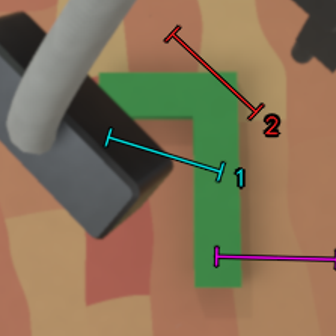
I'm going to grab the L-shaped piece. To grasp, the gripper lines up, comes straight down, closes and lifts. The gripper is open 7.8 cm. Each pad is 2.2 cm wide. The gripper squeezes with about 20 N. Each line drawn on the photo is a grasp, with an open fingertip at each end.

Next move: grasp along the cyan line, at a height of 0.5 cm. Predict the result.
A finger hits the L-shaped piece on the way in.
